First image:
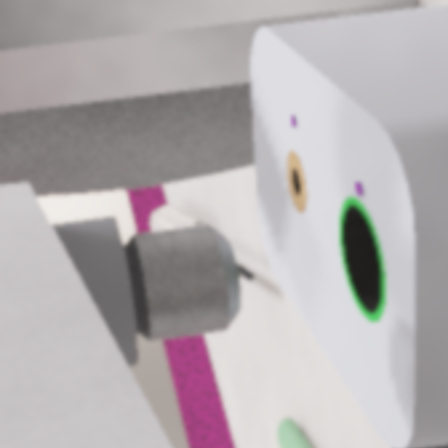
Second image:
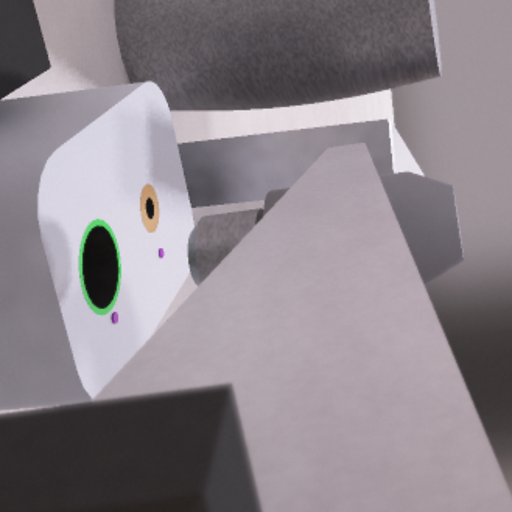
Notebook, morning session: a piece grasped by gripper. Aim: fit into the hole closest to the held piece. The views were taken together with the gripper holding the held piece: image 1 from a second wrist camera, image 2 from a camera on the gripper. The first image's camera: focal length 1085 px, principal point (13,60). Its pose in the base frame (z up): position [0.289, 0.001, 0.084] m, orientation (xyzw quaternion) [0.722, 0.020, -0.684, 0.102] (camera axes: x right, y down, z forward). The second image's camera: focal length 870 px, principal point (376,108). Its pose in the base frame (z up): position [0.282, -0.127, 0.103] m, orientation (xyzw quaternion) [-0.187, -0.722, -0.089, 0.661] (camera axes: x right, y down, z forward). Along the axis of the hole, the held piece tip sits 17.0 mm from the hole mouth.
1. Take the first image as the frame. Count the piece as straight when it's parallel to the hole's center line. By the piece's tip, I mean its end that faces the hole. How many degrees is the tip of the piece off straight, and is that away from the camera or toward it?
2°, toward the camera
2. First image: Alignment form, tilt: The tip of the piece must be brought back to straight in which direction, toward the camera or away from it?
The tip must be brought back 2° away from the camera.
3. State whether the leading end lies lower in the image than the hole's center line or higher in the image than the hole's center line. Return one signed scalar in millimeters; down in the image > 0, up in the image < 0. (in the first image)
-0.1
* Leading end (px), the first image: (232,274)
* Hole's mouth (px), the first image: (361,258)
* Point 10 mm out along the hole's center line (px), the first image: (285,268)
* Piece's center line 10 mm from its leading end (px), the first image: (155,285)
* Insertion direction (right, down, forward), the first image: [0.99, -0.12, 0.04]
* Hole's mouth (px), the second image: (100,266)
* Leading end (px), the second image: (197,257)
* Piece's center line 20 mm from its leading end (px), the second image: (313,242)
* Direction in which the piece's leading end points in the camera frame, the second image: [-0.99, 0.15, 0.09]
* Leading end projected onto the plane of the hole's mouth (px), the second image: (101,267)
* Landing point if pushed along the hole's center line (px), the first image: (361,257)
